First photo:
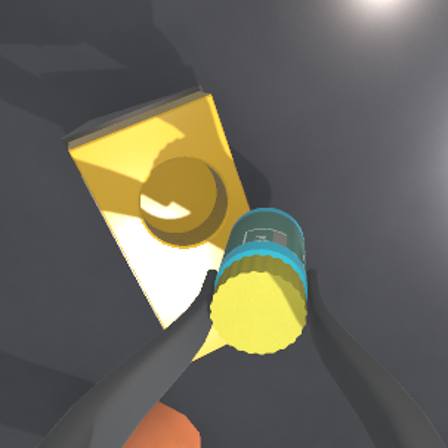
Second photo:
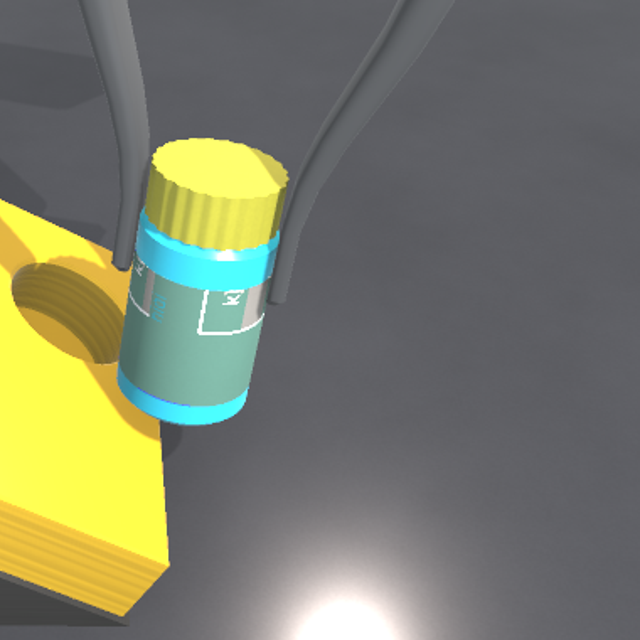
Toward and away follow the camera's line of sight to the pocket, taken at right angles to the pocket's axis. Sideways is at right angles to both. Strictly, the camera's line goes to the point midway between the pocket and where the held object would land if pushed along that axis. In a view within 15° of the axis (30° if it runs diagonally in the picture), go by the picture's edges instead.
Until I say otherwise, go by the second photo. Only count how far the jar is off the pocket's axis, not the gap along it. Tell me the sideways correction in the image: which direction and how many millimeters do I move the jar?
Left, 32 mm
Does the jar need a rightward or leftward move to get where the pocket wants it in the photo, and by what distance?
Leftward, 32 mm
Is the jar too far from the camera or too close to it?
Too close to the camera, by 13 mm.
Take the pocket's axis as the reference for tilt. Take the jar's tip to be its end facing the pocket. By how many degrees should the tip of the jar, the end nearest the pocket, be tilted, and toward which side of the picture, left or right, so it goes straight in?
23.7° to the left
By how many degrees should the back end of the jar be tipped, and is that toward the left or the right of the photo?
23.7°, toward the right.
